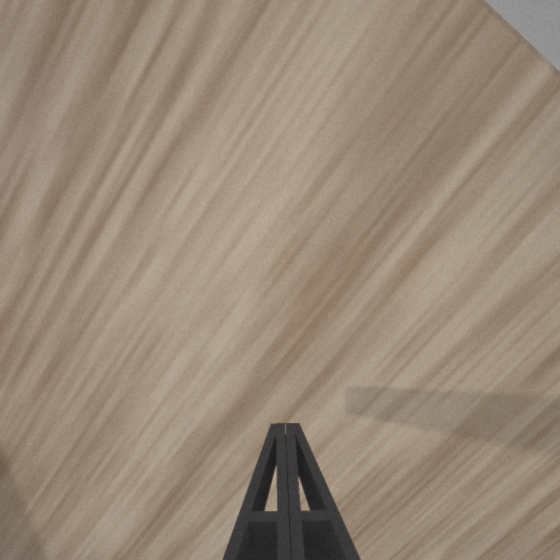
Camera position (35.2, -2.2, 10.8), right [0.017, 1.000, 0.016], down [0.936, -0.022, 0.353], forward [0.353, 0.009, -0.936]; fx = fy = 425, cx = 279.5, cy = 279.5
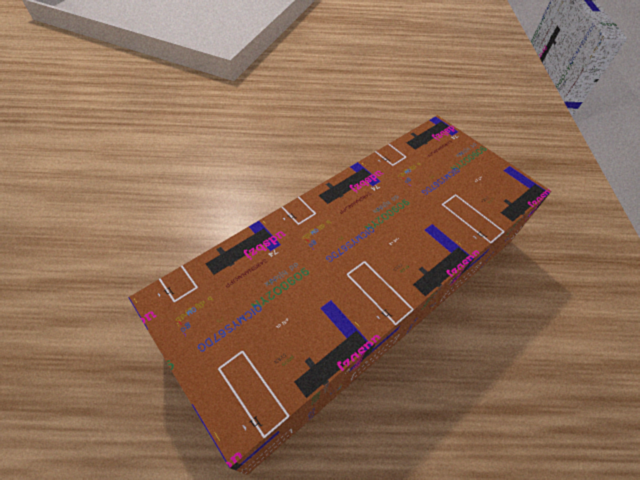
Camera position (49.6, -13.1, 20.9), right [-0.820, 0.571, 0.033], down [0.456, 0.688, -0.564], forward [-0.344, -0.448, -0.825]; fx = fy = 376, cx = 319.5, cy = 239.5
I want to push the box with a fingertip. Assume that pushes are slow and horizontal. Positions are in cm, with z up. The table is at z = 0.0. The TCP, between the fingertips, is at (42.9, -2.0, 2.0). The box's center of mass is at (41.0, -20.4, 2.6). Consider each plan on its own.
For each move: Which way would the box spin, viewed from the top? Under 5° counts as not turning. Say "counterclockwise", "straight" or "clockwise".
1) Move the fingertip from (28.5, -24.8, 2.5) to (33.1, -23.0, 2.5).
straight
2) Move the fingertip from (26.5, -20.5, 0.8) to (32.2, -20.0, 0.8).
straight
